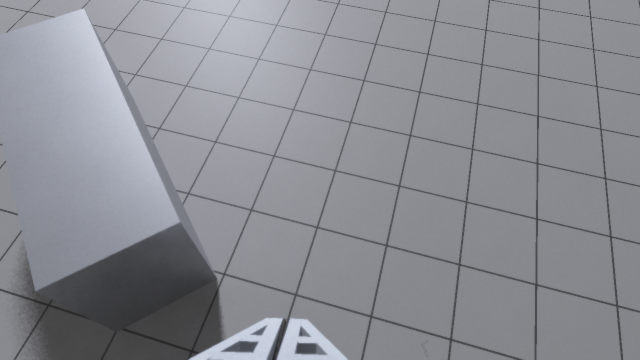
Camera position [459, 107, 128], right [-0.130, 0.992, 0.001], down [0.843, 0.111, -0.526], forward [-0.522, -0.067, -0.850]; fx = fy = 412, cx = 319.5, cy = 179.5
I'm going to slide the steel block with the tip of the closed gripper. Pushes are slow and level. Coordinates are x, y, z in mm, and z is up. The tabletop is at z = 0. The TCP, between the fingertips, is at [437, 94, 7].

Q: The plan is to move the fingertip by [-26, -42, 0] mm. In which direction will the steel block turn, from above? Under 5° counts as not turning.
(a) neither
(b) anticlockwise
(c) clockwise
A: a

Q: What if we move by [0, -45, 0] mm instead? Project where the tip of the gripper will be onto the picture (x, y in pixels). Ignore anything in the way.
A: [131, 316]
